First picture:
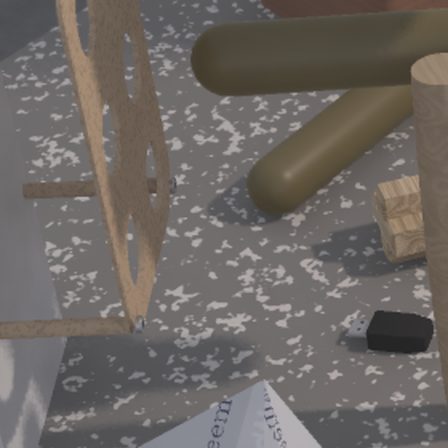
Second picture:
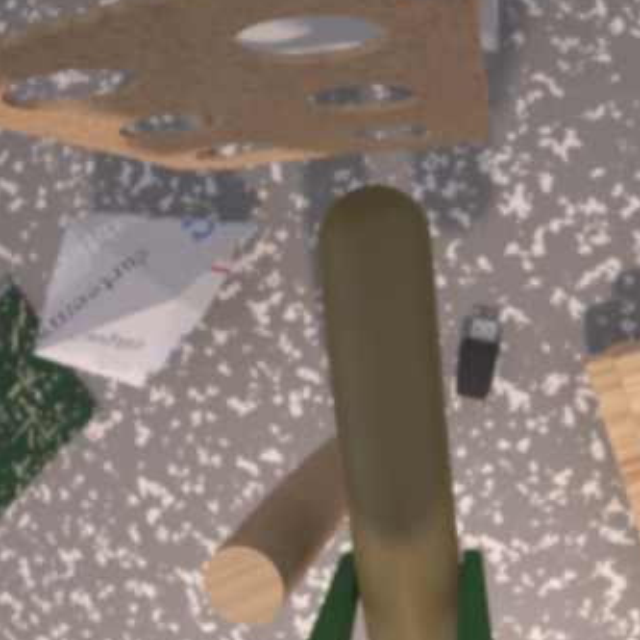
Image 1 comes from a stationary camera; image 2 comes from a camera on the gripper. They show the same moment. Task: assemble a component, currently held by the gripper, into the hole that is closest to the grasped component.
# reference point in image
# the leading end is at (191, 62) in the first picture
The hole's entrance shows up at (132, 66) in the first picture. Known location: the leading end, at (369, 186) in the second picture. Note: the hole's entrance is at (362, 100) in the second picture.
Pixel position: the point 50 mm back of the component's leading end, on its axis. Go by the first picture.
(365, 50)
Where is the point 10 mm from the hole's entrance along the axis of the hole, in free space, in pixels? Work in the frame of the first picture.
(166, 64)
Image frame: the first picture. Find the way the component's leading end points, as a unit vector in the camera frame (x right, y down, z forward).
[-1.00, 0.08, -0.06]
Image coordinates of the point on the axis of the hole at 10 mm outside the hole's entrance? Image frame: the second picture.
(363, 150)
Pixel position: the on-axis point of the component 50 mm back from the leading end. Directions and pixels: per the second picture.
(394, 446)
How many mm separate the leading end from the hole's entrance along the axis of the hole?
17 mm
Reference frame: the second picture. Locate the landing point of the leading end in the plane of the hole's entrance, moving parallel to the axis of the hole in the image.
(368, 99)
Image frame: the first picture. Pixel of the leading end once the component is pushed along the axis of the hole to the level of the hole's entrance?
(132, 64)
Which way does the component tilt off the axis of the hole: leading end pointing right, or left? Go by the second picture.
Left
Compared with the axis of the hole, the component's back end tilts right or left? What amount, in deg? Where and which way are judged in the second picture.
Right, 2.8°
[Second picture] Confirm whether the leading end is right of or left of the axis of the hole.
Right
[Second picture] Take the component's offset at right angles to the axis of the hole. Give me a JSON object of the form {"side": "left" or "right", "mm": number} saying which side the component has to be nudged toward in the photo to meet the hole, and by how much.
{"side": "left", "mm": 1}
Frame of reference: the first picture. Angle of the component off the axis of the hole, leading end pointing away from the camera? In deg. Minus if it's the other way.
-2.4
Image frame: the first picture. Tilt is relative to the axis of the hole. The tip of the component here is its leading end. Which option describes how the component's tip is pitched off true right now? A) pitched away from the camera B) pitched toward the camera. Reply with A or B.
B
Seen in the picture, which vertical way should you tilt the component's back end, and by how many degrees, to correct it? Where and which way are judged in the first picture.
Down, 1.5°
